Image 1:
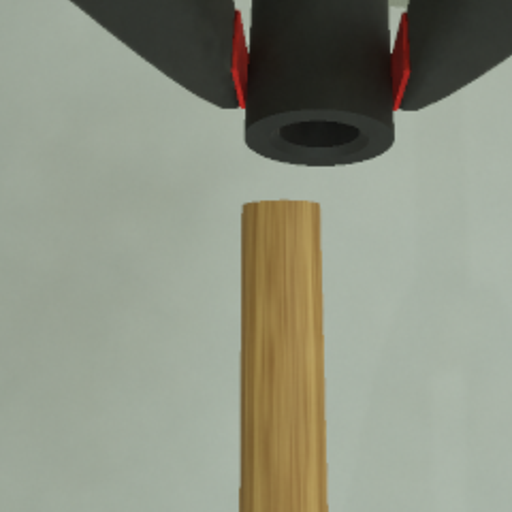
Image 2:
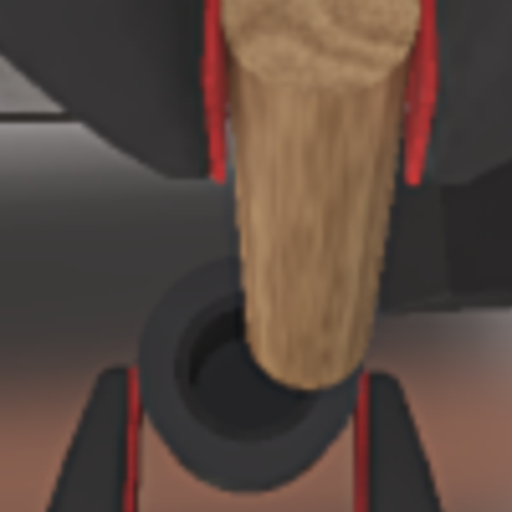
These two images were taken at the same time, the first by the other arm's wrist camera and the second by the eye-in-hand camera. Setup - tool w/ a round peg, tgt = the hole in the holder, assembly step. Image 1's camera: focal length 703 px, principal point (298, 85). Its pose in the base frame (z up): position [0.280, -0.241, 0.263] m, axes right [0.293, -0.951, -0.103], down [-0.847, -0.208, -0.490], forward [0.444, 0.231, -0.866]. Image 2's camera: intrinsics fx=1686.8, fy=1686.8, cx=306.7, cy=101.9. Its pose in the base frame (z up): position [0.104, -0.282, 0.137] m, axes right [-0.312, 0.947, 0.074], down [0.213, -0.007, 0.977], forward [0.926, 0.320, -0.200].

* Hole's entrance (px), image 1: (319, 140)
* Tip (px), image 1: (281, 205)
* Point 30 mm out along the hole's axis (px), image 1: (318, 282)
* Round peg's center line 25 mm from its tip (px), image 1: (282, 329)
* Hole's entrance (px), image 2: (249, 366)
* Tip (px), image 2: (309, 328)
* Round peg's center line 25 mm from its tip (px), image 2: (311, 270)
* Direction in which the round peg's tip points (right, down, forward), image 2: [-0.01, 0.41, 0.91]
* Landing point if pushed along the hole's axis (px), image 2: (305, 339)
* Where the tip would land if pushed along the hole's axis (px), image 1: (282, 146)

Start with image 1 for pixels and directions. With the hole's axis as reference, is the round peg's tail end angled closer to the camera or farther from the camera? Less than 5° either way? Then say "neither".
Farther

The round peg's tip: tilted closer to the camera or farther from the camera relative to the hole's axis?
Closer

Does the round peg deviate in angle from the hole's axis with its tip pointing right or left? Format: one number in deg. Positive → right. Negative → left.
-2

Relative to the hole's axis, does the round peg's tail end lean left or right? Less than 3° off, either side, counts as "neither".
neither

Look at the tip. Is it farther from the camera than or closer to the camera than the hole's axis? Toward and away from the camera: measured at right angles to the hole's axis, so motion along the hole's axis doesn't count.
Farther

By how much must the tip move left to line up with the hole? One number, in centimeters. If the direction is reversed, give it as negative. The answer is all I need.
-0.79

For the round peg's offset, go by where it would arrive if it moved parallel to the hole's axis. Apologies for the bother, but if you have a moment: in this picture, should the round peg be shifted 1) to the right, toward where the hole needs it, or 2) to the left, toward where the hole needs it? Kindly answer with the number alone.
1
